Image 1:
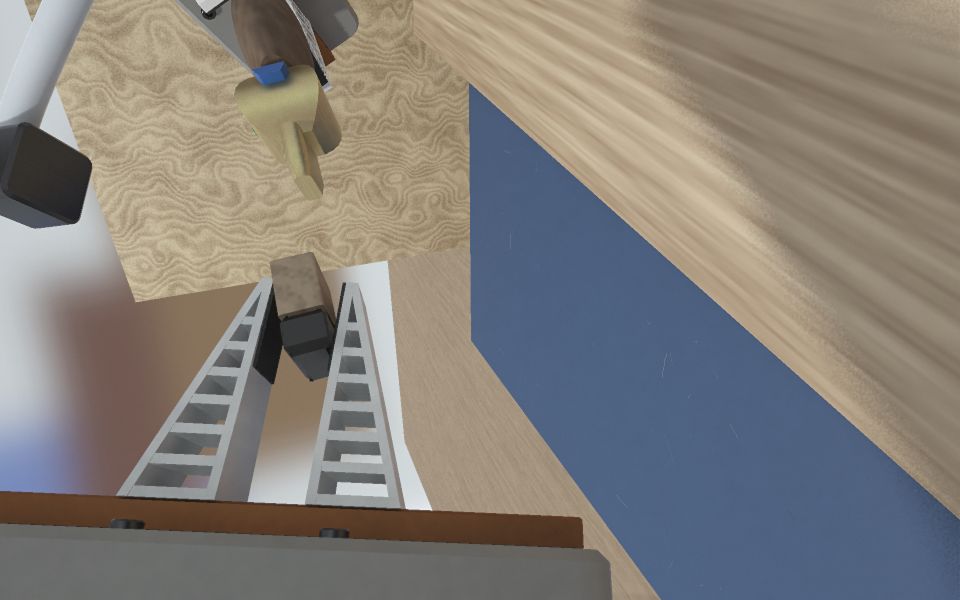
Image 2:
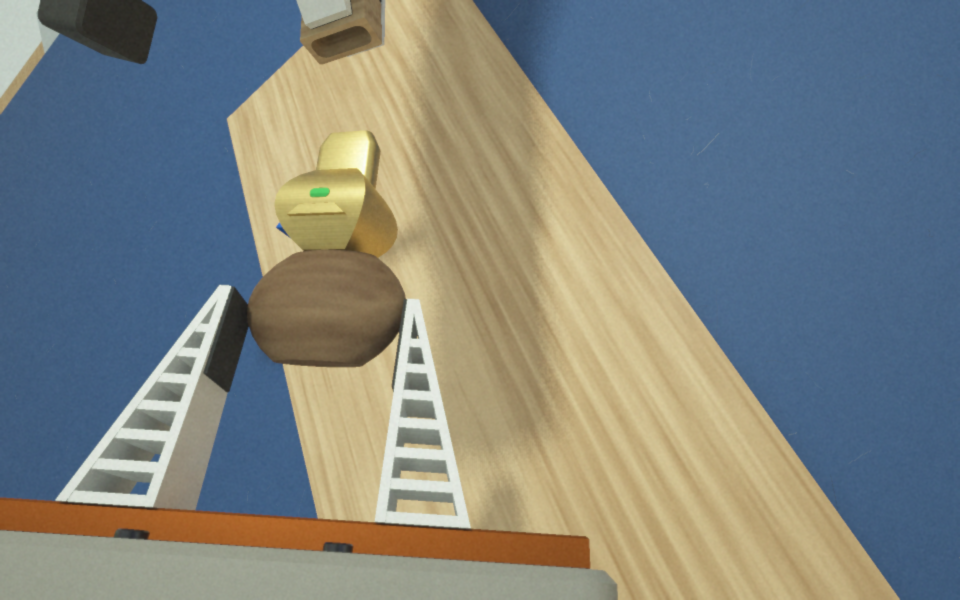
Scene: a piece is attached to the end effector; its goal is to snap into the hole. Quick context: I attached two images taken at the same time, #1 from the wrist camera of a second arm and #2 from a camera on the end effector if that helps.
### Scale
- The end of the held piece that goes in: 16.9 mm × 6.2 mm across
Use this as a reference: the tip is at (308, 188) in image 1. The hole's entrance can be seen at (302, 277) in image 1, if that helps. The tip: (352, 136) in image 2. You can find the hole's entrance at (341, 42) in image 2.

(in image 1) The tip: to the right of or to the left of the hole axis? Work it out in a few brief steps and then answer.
Tip at (308, 188), hole at (302, 277)
Gap along the axis ≈ 27.4 mm
Pushed straight in, it lands at (327, 272)
Its miss has a component of 25.7 px to the right
Scale that way ≈ 4.16 px/mm
Offset = 25.7 / 4.16 = 6.2 mm
Final answer: right
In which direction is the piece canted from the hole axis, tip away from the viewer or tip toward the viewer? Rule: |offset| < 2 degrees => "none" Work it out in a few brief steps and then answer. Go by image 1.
Tip at (308, 188)
50 mm back along its center line: (276, 46)
If it were straight, that would be at (282, 65)
The difference has a component of 19.9 px toward the viewer
At about 2.91 px/mm, that's 19.9 / 2.91 = 6.8 mm
Its rear end leans asin(6.8 / 50) = 8° that way, so its tip points away from the viewer
Final answer: away
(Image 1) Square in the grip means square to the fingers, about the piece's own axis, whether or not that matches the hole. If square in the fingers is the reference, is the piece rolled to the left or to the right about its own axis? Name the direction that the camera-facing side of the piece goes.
right
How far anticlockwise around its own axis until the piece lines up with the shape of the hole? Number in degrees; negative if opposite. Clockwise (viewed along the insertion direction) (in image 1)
7
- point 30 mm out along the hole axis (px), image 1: (284, 185)
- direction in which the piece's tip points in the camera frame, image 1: [0.29, 0.91, -0.28]
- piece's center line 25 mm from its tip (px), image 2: (339, 219)
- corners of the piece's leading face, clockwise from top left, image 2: (327, 133), (370, 129), (377, 139), (335, 142)
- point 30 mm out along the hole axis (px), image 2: (338, 131)
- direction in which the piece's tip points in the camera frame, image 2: [0.07, -0.96, 0.28]
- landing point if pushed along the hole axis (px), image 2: (353, 57)
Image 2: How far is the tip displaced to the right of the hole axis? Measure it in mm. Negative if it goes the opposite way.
3.5
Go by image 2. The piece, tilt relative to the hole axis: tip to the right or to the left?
right
